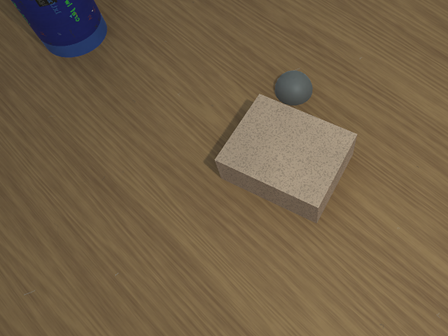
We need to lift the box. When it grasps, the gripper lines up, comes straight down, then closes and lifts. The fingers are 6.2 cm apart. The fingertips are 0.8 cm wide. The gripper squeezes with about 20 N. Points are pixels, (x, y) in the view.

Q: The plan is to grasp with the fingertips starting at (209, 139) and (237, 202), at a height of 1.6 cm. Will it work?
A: No
